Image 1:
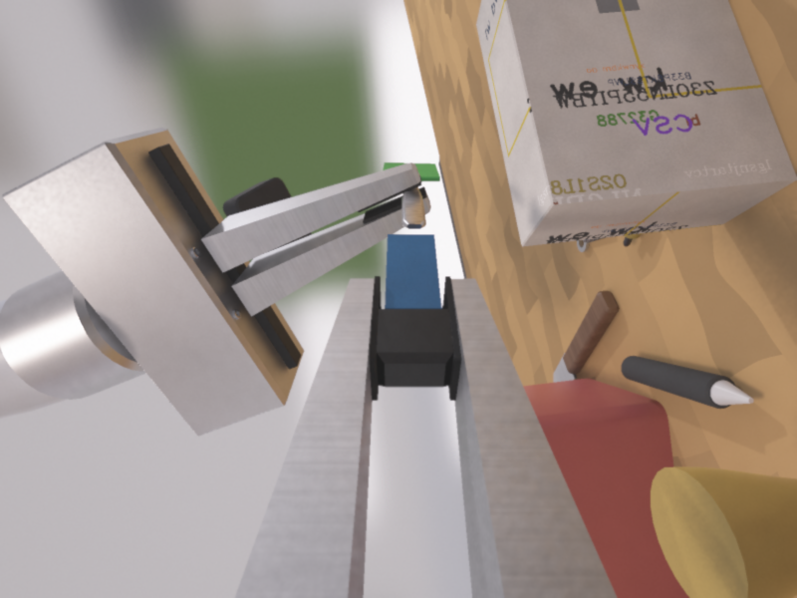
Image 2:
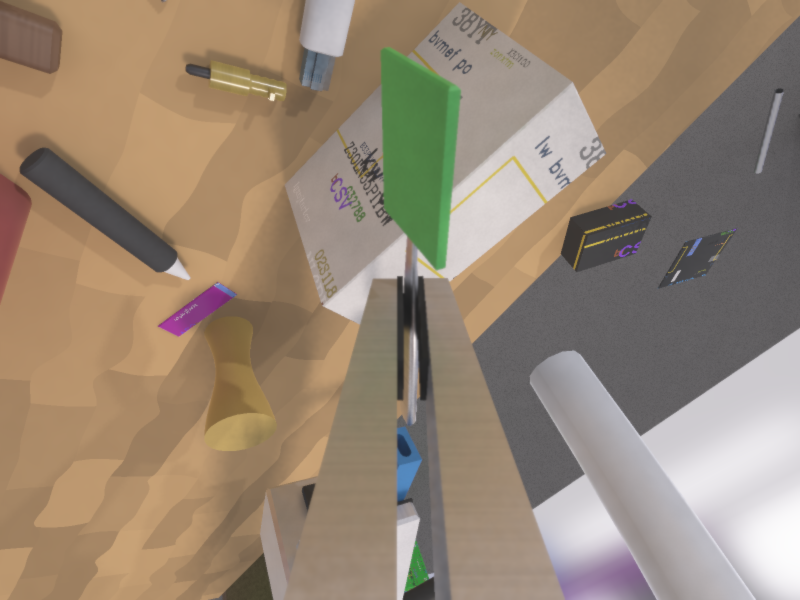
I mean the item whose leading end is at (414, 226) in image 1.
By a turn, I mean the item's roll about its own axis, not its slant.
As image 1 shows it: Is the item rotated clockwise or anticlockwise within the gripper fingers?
clockwise
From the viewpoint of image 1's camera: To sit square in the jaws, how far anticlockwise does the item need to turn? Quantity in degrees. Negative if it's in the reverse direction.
24
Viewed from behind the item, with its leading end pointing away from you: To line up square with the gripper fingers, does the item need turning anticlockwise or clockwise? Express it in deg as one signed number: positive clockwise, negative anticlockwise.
24
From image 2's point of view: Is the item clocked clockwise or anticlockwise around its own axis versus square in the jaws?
anticlockwise
